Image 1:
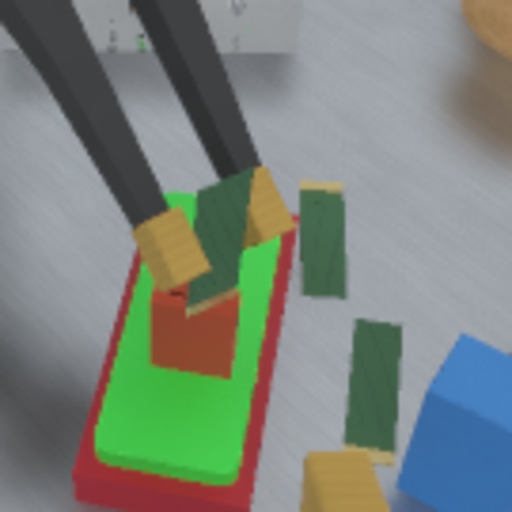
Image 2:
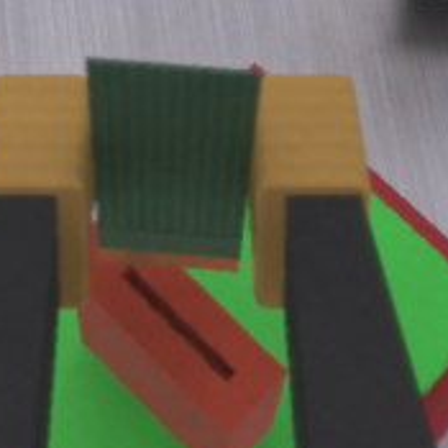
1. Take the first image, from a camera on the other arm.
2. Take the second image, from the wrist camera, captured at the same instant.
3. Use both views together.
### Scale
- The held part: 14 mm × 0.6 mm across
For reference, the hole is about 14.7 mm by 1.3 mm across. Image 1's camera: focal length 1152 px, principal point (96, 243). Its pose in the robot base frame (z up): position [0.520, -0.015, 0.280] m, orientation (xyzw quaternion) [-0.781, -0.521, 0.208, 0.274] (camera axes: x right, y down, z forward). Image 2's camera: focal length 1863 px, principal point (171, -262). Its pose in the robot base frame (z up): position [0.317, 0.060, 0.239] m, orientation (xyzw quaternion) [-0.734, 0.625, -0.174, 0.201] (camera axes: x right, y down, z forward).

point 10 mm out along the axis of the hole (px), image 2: (178, 296)
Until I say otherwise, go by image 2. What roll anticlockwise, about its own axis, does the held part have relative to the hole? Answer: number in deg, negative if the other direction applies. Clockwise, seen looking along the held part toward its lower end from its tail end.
39.6
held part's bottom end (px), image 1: (211, 305)
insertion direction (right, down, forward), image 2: [0.00, 0.51, 0.86]
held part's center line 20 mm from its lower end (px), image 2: (170, 192)
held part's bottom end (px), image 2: (169, 263)
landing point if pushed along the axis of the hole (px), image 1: (210, 309)
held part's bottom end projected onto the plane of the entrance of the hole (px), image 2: (169, 267)
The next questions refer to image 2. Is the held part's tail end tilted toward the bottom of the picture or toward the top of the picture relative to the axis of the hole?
up
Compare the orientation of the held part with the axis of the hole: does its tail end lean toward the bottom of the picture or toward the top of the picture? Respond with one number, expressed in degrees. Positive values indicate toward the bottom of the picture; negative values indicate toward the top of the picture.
-3.2
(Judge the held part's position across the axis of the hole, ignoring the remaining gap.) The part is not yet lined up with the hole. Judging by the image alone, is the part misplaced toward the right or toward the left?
Toward the left
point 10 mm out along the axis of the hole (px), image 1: (196, 271)
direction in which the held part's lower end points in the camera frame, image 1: [0.01, 0.61, 0.80]
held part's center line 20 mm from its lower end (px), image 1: (216, 257)
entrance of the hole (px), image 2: (177, 322)
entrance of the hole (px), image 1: (195, 296)
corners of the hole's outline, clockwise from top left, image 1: (167, 289), (224, 299), (224, 303), (166, 293)
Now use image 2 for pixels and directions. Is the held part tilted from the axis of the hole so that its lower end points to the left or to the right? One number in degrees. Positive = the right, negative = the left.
-0.3
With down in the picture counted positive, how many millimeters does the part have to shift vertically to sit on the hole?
5.4 mm
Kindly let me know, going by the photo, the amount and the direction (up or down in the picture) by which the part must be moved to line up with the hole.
Down, 5.4 mm
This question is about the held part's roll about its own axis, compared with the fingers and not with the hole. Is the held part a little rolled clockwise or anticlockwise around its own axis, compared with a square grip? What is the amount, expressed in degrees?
clockwise, 4.8°
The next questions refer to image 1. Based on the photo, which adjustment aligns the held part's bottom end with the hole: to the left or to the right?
left
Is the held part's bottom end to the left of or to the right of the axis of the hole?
right
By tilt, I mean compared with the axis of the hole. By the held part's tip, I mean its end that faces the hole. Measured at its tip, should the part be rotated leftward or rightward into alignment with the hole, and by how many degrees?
Rightward, 1.7°
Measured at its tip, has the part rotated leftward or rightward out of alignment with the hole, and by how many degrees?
Leftward, 1.7°
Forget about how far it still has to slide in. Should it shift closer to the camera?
No
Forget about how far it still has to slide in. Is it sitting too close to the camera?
Yes
